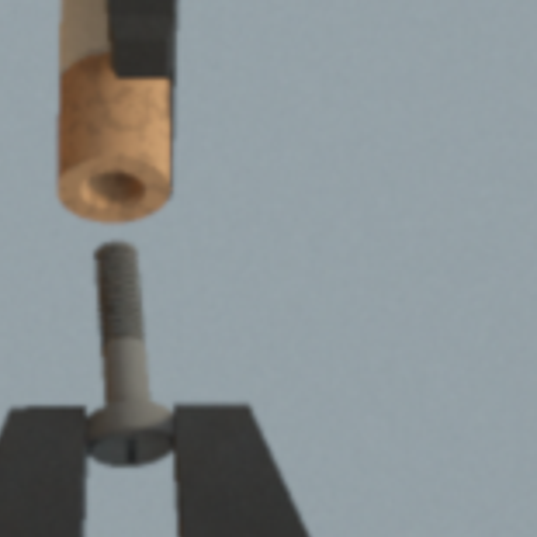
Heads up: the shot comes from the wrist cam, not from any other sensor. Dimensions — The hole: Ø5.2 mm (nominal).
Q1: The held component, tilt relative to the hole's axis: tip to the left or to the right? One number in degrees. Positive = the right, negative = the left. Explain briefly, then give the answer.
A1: Tip at (115, 251)
10 mm back along its center line: (123, 352)
If it were straight, that would be at (115, 348)
The difference has a component of 7.8 px to the right
At about 11.68 px/mm, that's 7.8 / 11.68 = 0.7 mm
Its back end leans asin(0.7 / 10) = 4° that way, so its tip points to the left
Answer: -4

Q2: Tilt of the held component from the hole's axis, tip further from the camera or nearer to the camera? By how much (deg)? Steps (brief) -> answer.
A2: If it were straight, the held component would be seen about 56° from end-on
It's seen about 60° from end-on
Its back end leans 60 - 56 = 4° further from the camera, so its tip points nearer to the camera
Answer: 4° nearer

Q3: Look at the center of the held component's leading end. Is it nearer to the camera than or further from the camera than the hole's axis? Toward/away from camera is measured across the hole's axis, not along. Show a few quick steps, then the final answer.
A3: Tip at (115, 251), hole at (113, 190)
Gap along the axis ≈ 9.6 mm
Pushed straight in, it lands at (115, 164)
Its miss has a component of 26.6 px nearer to the camera
Scale that way ≈ 6.41 px/mm
Offset = 26.6 / 6.41 = 4.1 mm
Answer: Nearer
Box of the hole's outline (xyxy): [86, 174, 141, 206]
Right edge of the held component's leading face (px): (138, 249)
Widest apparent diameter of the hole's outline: 55 px
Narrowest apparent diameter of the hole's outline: 32 px
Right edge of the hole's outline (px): (141, 190)
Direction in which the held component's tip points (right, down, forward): [-0.08, -0.82, 0.57]
